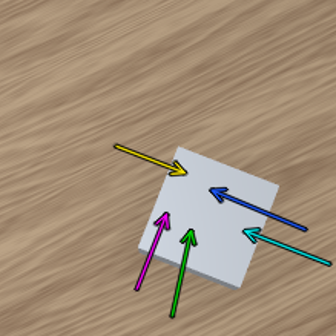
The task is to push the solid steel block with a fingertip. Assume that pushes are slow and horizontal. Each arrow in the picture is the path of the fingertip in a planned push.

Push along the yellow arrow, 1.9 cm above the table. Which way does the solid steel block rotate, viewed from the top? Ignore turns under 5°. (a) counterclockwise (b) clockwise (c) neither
b
